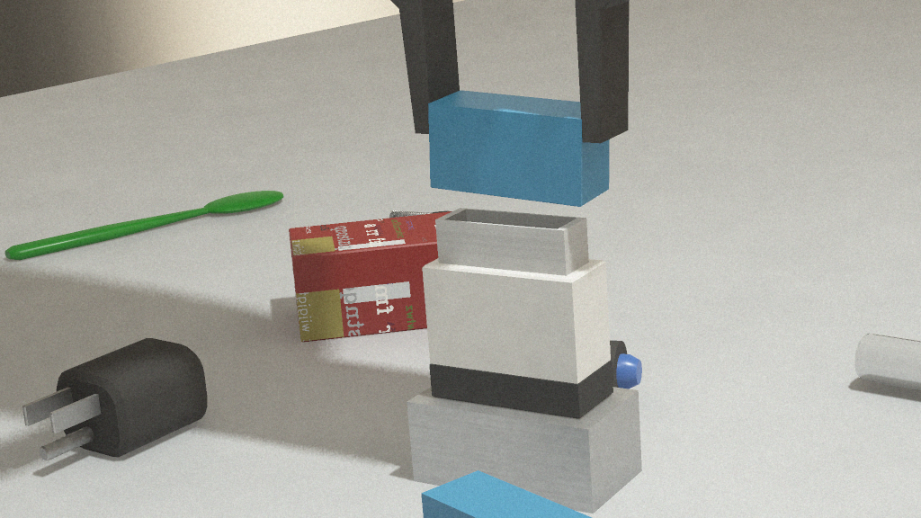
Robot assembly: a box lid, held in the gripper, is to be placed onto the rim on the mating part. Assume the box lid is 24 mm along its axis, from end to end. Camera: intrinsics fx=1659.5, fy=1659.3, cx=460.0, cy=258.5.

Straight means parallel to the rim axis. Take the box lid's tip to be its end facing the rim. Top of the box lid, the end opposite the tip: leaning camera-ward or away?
Camera-ward
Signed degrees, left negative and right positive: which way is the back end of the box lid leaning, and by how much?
+3.2°
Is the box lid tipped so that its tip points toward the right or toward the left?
Its tip points toward the left.
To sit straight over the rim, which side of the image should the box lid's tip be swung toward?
Right
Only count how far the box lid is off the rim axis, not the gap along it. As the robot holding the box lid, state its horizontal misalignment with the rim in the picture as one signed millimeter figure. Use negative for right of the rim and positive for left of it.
-3.0 mm
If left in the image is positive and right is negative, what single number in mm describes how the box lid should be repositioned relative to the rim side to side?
+3.0 mm
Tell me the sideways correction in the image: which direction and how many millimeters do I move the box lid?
Left, 3.0 mm
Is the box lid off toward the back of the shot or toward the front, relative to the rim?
Toward the back
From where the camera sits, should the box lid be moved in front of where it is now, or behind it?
in front
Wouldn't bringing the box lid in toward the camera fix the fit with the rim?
Yes
